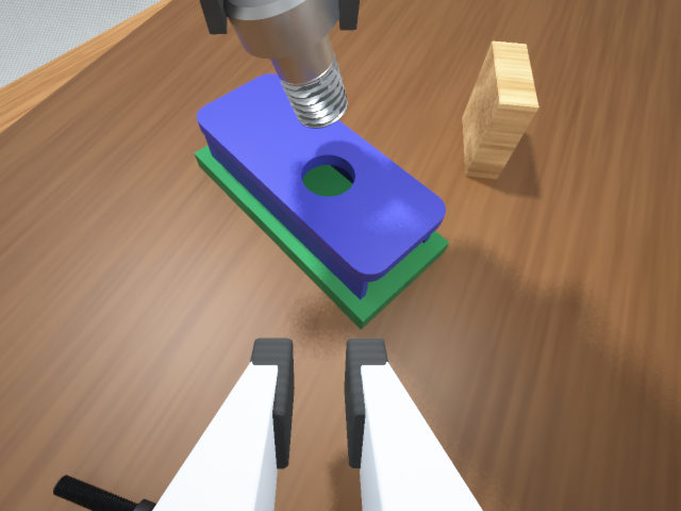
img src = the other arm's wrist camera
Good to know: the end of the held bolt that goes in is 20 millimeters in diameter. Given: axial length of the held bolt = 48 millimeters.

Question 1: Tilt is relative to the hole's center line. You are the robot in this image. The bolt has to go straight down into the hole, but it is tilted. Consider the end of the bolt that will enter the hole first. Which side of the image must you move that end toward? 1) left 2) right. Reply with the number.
1

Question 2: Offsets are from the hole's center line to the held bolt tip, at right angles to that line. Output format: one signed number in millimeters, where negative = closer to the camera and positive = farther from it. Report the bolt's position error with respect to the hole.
14.2

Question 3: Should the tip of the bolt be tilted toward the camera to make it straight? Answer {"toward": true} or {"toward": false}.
{"toward": true}

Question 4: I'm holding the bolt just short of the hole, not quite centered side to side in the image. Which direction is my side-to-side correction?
Rightward.

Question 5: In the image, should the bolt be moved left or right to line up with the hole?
Right
